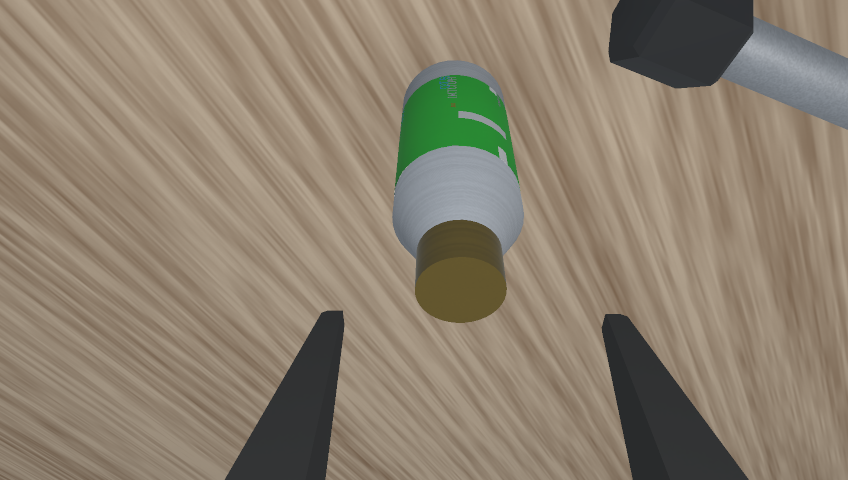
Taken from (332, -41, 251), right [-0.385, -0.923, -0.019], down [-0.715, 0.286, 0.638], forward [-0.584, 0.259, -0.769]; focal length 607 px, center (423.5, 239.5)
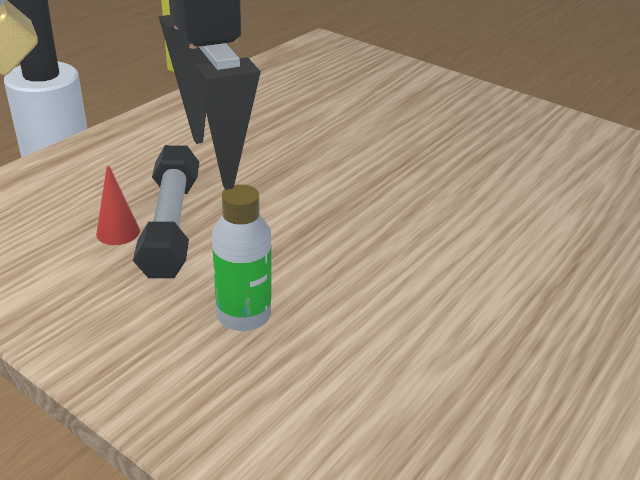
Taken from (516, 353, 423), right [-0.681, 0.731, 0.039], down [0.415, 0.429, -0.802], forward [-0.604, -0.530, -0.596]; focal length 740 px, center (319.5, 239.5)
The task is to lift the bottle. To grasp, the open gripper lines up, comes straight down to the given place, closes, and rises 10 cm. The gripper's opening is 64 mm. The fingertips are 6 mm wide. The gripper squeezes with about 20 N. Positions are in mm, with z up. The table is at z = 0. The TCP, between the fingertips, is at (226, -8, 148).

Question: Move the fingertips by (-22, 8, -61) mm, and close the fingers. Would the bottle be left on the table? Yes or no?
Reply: No

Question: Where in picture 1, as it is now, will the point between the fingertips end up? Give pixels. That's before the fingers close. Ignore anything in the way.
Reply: (465, 236)

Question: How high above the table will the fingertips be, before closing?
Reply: 87 mm

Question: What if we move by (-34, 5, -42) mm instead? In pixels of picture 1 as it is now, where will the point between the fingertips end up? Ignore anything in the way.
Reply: (488, 294)

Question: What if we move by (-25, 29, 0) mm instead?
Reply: (405, 401)

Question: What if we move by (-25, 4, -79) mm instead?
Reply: (477, 207)

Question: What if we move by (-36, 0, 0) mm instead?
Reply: (516, 401)

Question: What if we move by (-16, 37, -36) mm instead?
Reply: (376, 297)

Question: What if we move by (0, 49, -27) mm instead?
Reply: (316, 294)

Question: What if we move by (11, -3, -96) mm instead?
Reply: (460, 97)

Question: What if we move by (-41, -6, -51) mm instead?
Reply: (523, 280)
